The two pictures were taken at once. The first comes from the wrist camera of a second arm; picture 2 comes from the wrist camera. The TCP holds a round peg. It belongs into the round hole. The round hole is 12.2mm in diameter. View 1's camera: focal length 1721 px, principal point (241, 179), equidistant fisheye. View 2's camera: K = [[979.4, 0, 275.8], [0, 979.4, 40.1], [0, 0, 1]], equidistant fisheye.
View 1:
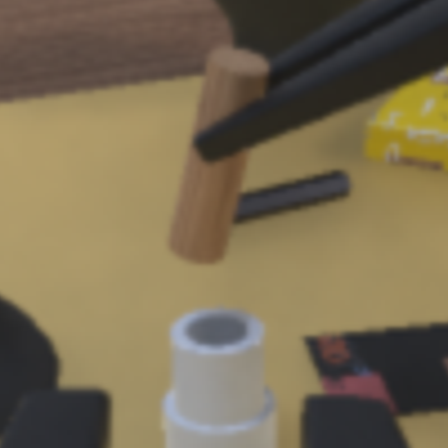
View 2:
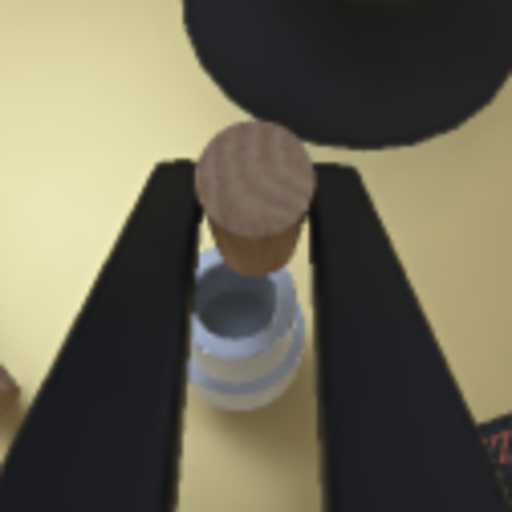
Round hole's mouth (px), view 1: (217, 329)
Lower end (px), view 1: (196, 248)
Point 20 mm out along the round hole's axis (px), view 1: (215, 235)
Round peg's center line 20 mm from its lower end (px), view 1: (217, 154)
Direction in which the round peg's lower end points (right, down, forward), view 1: [-0.21, 0.87, 0.44]
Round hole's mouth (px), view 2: (235, 299)
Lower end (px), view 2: (256, 235)
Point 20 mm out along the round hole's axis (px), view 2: (233, 252)
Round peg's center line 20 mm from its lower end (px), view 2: (255, 210)
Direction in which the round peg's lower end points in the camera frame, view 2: [-0.02, 0.33, 0.94]
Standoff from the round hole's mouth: 15.6 mm
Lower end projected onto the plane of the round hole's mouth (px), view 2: (255, 273)
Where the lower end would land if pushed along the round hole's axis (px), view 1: (198, 321)

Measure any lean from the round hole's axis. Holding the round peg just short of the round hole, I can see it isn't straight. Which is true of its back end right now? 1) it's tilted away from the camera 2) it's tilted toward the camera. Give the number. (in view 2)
2

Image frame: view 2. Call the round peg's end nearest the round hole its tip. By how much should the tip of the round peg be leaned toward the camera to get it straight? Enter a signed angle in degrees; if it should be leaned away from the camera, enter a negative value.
13°

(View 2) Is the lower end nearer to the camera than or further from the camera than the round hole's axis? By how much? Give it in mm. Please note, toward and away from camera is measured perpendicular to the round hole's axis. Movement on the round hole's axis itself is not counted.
4.0 mm further

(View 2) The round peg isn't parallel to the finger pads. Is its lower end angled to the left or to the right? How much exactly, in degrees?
0°

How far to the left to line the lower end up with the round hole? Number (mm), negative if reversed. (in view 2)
3.0
